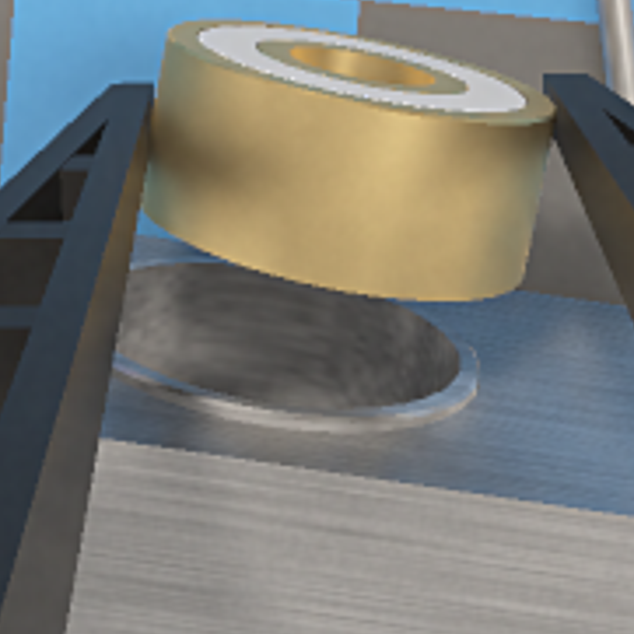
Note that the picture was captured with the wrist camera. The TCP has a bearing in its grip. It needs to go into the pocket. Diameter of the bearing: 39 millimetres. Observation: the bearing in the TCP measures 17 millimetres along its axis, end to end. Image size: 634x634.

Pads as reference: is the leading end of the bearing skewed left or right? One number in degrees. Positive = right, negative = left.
-12

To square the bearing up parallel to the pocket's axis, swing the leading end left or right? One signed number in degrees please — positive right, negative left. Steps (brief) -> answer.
Leading end at [329, 230]
10 mm back along its center line: [348, 133]
If it were straight, that would be at [344, 133]
The difference has a component of 3.9 px right
At about 10.13 px/mm, that's 3.9 / 10.13 = 0.4 mm
Its back end leans asin(0.4 / 10) = 2° that way, so its leading end points left
Answer: 2

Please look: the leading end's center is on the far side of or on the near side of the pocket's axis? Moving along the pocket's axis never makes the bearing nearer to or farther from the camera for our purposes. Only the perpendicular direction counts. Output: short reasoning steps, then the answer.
Leading end at [329, 230], pocket at [271, 328]
Gap along the axis ≈ 12.7 mm
Pushed straight in, it lands at [310, 351]
Its miss has a component of 16.2 px to the near side
Scale that way ≈ 3.45 px/mm
Offset = 16.2 / 3.45 = 4.7 mm
Answer: Near side

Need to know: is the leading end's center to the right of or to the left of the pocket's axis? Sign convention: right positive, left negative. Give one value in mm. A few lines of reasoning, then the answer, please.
Leading end at [329, 230], pocket at [271, 328]
Gap along the axis ≈ 12.7 mm
Pushed straight in, it lands at [310, 351]
Its miss has a component of 41.4 px right
Scale that way ≈ 9.82 px/mm
Offset = 41.4 / 9.82 = 4.2 mm
Answer: 4.2

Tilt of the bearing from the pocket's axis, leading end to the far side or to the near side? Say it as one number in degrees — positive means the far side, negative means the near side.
-1

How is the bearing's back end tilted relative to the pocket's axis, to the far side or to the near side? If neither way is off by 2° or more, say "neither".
neither
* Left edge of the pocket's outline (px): [86, 296]
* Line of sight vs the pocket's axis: 70°
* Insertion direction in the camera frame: [-0.14, 0.98, 0.12]
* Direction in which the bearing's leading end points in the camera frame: [-0.18, 0.98, 0.10]
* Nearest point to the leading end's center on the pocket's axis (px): [290, 210]
